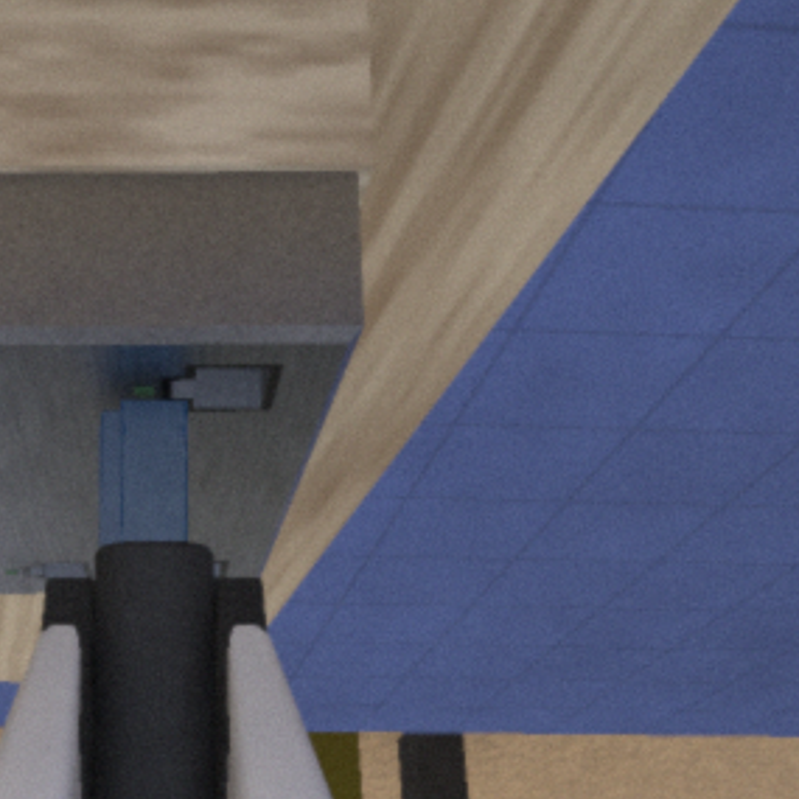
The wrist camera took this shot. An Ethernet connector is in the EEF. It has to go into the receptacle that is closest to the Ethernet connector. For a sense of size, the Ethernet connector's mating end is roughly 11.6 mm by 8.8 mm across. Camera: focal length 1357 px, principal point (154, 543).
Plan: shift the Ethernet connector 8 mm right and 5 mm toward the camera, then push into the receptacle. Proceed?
Yes. It's already straight, so go ahead.
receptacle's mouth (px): (230, 388)
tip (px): (154, 416)
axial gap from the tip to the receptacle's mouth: 1 mm
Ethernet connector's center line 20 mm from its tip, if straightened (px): (155, 606)
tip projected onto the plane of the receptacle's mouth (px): (154, 405)
